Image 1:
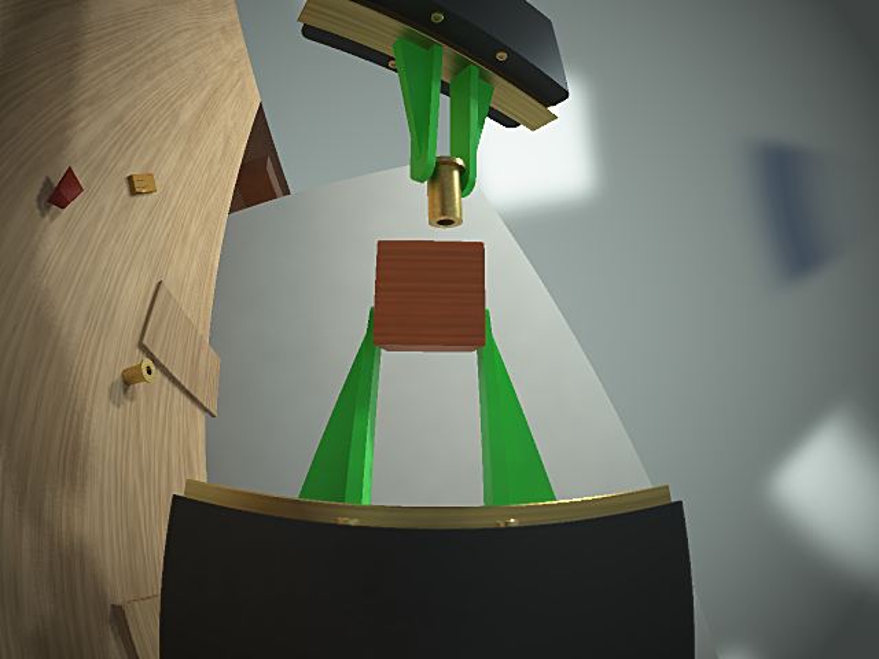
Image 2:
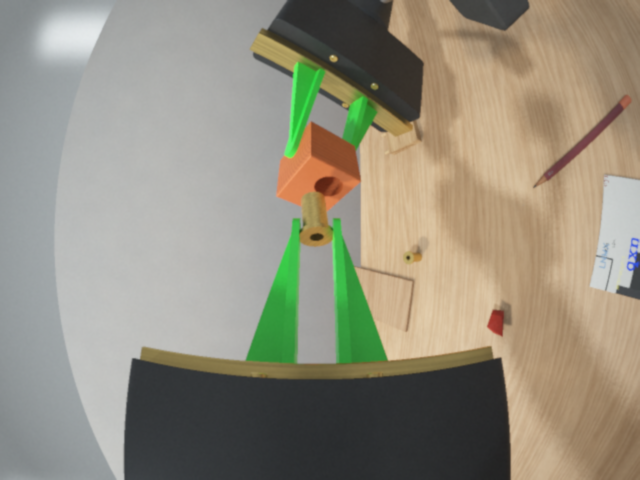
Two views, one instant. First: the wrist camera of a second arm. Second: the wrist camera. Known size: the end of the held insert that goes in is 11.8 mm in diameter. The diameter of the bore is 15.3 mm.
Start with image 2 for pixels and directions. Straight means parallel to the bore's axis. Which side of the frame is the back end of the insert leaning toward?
Right

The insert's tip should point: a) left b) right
b

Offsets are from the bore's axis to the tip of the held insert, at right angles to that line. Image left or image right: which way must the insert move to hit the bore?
Image right

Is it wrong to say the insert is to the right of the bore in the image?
Yes

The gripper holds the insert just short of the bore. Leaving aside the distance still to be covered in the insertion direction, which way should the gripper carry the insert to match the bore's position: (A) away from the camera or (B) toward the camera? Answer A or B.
A

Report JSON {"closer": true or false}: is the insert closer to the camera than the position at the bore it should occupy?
{"closer": true}

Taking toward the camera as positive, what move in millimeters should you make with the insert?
-3.6 mm
